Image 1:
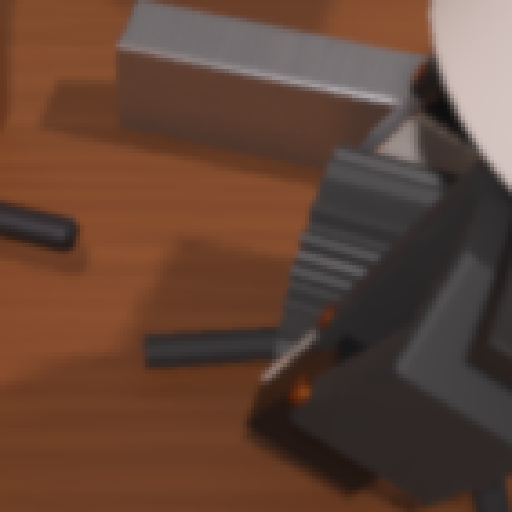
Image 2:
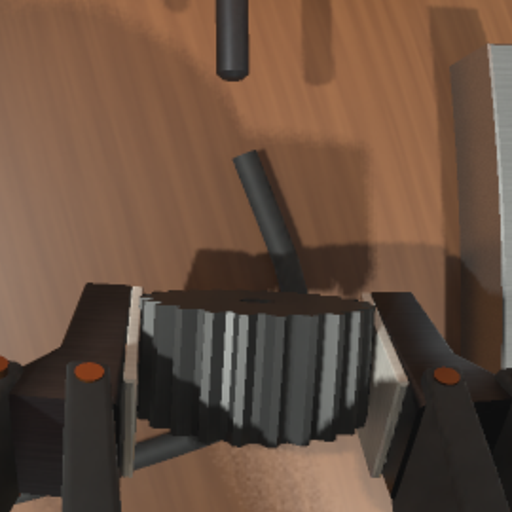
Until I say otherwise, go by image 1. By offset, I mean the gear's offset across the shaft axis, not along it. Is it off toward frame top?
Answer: Yes

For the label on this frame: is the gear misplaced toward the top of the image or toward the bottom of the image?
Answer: Top

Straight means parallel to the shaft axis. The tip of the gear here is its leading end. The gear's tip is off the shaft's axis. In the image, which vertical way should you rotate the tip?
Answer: Down
